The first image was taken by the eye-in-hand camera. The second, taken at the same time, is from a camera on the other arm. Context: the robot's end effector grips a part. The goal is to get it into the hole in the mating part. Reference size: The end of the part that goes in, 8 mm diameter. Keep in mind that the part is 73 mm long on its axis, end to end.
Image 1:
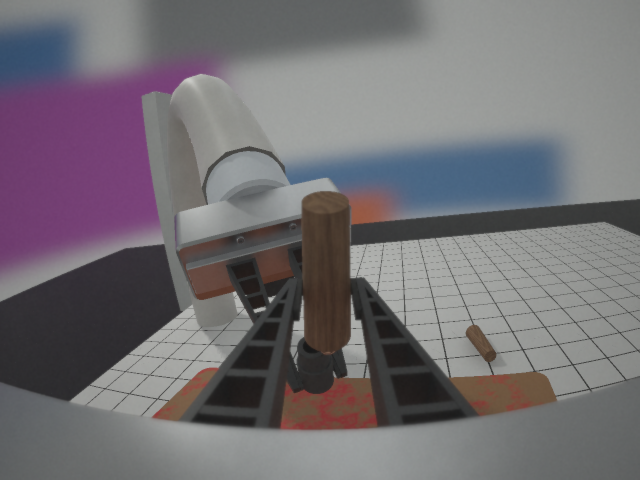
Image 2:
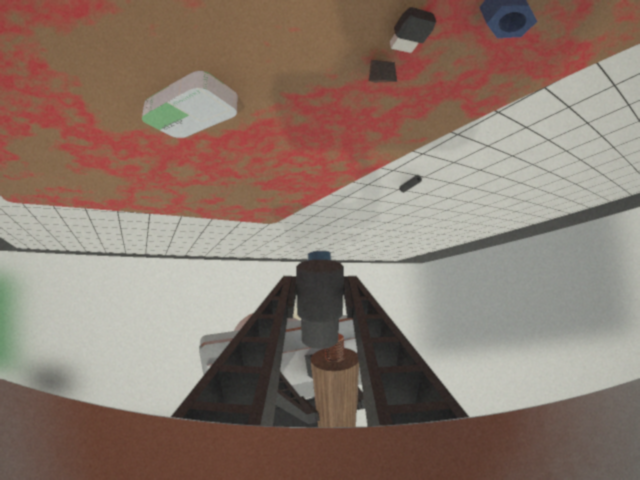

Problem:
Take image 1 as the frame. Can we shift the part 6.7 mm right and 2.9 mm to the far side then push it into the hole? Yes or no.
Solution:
No. That move goes the wrong way. Swing the part's back end 2° left, pivoting on its tip. Shift the part 6.7 mm left and 2.9 mm to the far side. Then guide it straight in.

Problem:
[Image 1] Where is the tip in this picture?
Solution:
[327, 348]

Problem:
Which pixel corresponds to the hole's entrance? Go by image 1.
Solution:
[312, 345]

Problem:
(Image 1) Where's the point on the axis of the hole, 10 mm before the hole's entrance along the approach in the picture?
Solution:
[310, 331]

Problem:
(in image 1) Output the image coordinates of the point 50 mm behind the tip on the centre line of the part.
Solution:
[326, 259]

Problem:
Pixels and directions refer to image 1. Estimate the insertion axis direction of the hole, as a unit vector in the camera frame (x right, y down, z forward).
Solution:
[0.06, 0.81, 0.59]

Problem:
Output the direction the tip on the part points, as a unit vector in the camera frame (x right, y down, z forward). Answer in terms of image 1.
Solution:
[0.03, 0.82, 0.56]

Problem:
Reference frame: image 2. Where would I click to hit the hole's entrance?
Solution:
[319, 340]

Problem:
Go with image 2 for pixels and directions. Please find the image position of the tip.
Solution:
[334, 336]

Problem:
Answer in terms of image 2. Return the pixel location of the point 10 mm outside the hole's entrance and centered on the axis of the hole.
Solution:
[319, 362]

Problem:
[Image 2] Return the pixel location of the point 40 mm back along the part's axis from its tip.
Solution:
[336, 414]

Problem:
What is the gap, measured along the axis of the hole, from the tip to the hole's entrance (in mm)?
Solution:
0.8 mm

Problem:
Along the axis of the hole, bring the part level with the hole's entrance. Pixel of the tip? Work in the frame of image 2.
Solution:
[334, 334]

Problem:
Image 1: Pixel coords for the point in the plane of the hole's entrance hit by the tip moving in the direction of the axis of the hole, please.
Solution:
[327, 349]

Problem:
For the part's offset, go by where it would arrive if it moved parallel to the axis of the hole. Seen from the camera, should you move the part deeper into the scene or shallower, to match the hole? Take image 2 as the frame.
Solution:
Shallower
